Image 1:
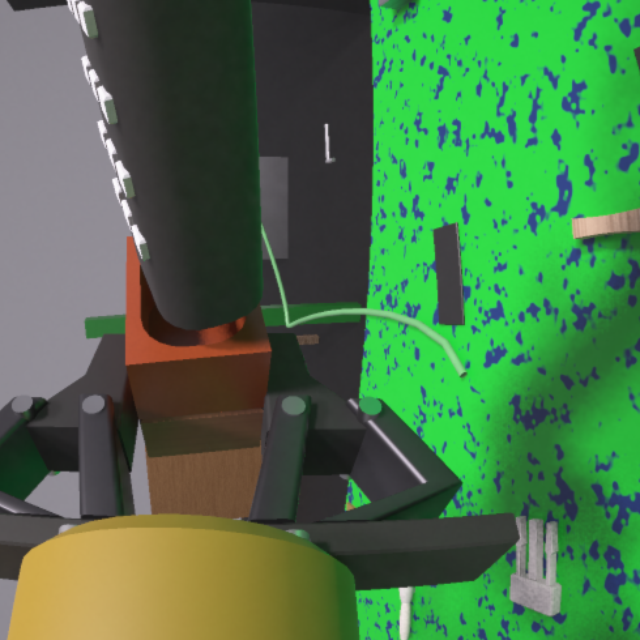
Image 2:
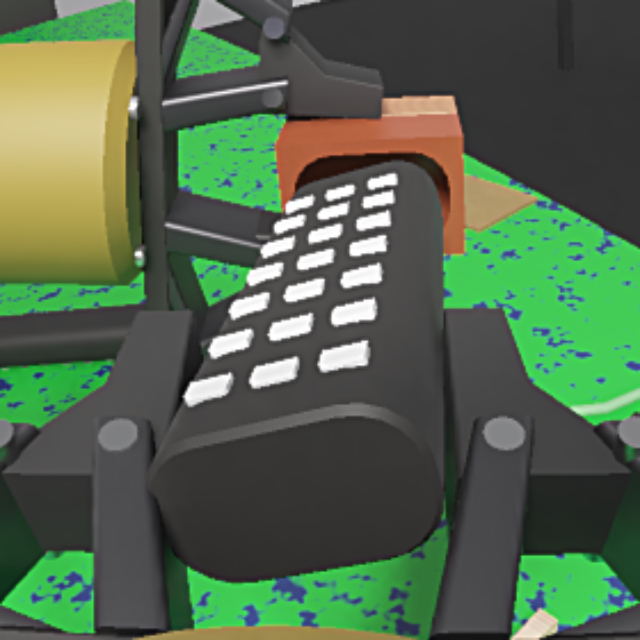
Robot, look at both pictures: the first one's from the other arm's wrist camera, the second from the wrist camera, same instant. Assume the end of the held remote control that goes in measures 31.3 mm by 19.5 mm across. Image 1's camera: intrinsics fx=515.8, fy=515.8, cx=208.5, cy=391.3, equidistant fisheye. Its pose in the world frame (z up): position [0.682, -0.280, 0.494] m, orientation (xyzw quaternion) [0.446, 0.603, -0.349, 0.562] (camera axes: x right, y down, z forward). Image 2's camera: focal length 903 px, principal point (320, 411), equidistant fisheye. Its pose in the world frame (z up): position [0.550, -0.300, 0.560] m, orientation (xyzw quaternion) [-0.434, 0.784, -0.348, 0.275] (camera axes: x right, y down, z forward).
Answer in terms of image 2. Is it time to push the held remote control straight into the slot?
No. Tilt the held remote control's back end 2.7° right and 4.1° away from the camera, pivoting on its tip. Roll it 13.2° clockwise, as seen from its back end. Move the held remote control 1.4 mm right and 1.6 mm toward the camera. Then slide it straight in.
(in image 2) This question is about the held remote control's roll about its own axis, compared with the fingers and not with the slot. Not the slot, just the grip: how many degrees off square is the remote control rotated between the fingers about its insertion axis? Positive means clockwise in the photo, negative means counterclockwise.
-15.9°
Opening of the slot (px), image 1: (190, 286)
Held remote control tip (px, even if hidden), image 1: (196, 270)
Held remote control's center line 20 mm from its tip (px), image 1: (183, 184)
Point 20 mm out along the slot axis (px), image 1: (185, 203)
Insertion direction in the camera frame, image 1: [0.02, 0.59, 0.81]
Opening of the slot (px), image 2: (372, 200)
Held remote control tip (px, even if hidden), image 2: (363, 216)
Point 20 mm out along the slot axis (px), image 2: (369, 237)
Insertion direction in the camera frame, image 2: [0.08, -0.56, 0.83]
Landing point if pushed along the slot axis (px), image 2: (364, 206)
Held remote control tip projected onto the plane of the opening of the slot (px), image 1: (197, 290)
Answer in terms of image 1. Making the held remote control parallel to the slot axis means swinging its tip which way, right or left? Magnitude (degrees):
4.3° left
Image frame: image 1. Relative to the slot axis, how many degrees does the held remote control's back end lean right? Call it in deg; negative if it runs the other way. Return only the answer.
-4.3
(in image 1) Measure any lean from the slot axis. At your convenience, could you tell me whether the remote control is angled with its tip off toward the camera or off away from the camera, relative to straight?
Away
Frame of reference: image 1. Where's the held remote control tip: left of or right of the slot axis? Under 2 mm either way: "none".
none
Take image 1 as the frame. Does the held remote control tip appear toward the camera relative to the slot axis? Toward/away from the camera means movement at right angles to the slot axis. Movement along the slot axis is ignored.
Yes
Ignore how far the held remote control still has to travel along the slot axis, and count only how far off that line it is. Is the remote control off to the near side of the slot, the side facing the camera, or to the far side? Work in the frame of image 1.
near
